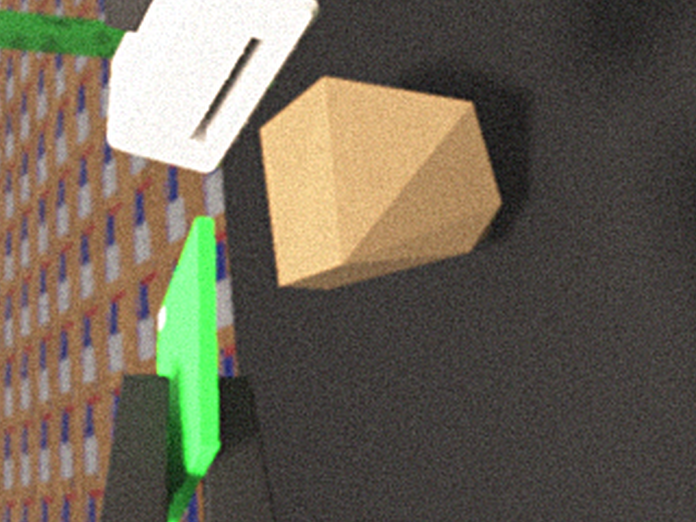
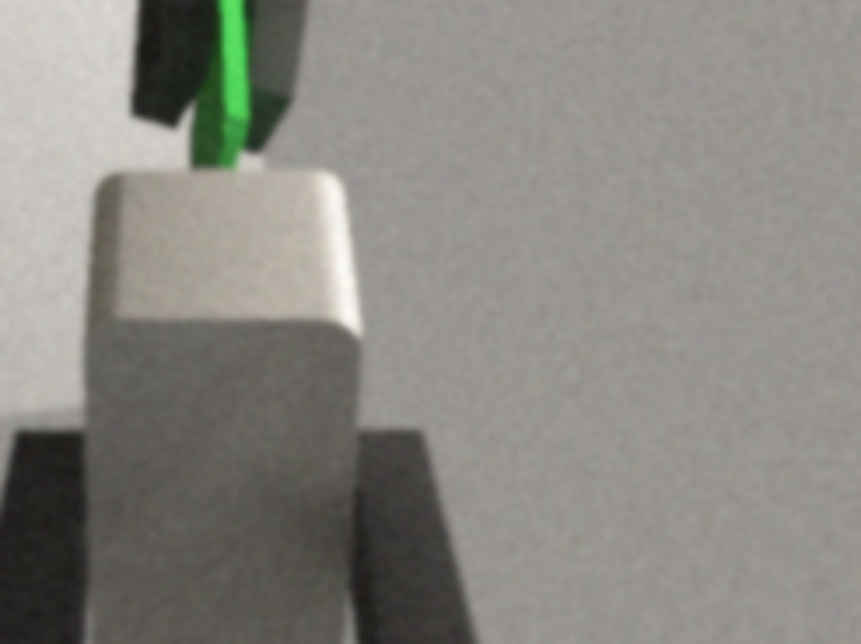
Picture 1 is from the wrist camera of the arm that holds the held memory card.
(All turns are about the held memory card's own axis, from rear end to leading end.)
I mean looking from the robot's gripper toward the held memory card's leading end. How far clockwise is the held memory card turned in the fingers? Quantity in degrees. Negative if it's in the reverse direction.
12
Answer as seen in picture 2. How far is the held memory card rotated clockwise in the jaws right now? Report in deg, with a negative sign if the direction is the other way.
-12
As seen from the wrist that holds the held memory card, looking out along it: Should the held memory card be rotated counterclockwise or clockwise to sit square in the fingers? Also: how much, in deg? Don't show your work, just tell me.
12 degrees counterclockwise
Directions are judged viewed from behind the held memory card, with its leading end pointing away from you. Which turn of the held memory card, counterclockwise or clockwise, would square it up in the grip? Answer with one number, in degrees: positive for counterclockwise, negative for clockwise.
12
